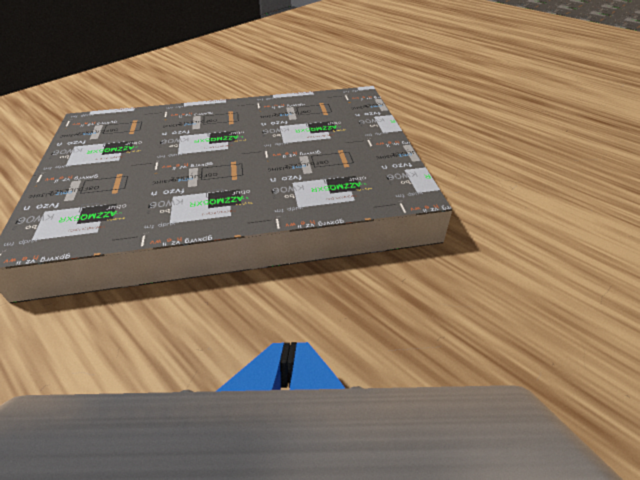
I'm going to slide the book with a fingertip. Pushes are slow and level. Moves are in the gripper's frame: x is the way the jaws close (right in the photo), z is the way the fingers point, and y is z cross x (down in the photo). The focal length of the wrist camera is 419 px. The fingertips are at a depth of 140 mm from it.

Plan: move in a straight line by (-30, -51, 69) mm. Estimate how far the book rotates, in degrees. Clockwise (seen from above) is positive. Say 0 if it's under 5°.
0

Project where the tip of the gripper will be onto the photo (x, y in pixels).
(235, 197)

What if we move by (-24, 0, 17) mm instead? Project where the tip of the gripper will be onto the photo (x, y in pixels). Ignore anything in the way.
(230, 337)
